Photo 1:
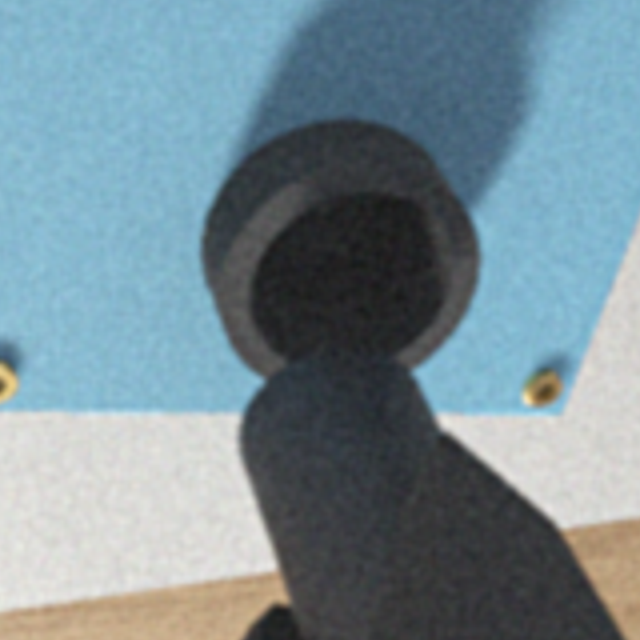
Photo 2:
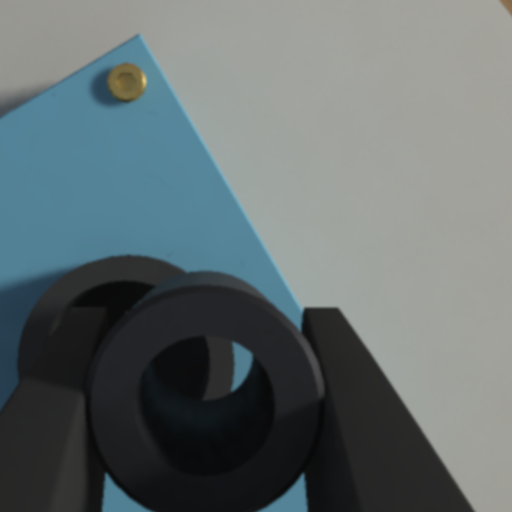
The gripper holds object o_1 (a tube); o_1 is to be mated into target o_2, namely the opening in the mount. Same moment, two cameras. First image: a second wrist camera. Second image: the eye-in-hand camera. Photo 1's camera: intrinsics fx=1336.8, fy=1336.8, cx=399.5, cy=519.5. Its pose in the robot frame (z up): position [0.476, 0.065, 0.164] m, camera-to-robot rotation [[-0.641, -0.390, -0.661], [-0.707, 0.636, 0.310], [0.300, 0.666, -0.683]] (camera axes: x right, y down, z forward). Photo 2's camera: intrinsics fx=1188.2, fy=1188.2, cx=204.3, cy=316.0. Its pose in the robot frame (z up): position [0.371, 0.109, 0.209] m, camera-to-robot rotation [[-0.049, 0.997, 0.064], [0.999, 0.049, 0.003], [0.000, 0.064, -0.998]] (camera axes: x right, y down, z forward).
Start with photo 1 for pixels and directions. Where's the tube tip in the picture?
(332, 427)
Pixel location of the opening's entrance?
(353, 287)
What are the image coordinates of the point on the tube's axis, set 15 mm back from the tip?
(370, 516)
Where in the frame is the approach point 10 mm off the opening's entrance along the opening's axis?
(378, 337)
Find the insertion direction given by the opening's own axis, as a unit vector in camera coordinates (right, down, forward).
[-0.30, -0.67, 0.68]
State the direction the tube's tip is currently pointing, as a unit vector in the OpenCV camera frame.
[-0.30, -0.67, 0.68]
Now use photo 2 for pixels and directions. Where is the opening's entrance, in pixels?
(125, 364)
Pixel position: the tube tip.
(204, 352)
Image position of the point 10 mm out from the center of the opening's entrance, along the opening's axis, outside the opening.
(120, 372)
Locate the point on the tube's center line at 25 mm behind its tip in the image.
(204, 373)
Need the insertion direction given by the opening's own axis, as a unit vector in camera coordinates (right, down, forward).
[0.00, -0.06, 1.00]
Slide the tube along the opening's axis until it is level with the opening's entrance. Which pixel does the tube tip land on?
(204, 345)
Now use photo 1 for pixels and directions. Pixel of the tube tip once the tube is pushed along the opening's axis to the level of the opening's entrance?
(306, 366)
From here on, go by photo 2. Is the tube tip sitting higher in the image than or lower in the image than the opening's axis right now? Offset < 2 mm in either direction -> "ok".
higher
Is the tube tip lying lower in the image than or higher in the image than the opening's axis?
higher
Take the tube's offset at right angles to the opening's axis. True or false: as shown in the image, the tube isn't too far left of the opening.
True
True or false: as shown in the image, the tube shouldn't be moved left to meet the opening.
False
